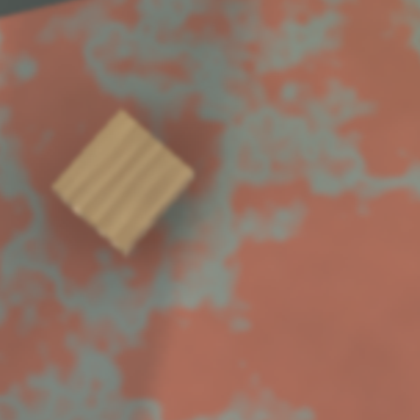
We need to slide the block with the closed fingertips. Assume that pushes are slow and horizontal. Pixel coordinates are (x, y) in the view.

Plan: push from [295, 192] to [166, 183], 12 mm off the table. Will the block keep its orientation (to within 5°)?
No
